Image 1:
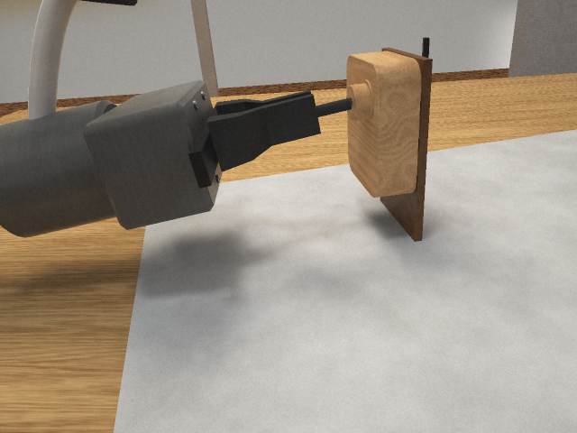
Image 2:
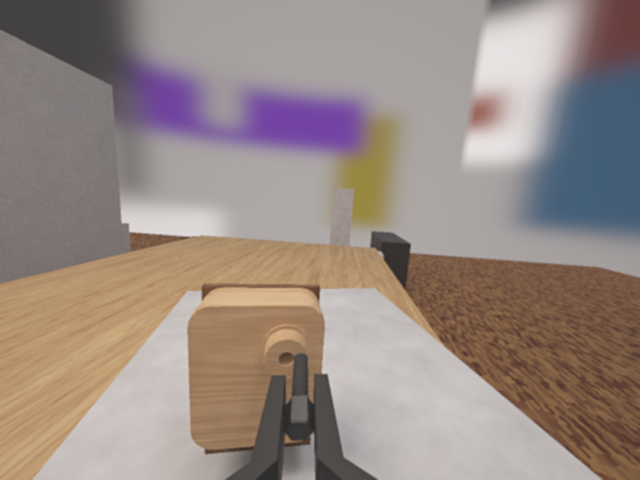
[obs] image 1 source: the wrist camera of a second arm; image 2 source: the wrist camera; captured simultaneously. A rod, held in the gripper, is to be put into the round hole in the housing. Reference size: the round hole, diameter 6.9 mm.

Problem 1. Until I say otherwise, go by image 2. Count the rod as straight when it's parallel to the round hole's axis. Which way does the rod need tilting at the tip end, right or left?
Left
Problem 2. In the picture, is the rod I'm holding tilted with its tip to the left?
No
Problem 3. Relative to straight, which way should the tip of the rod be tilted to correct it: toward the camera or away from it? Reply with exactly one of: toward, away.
away
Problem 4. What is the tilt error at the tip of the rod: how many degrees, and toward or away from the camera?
7° toward the camera
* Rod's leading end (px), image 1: (350, 103)
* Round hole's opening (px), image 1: (350, 103)
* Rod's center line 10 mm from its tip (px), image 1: (332, 107)
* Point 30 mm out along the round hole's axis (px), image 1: (300, 109)
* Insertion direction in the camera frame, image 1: [0.99, -0.13, 0.09]
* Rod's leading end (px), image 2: (300, 358)
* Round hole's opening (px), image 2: (286, 359)
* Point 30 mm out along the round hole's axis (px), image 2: (287, 411)
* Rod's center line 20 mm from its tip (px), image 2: (299, 397)
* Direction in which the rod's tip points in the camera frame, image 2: [-0.06, -0.31, 0.95]
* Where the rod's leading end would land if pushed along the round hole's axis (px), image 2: (300, 355)
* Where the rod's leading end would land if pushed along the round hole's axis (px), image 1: (353, 103)
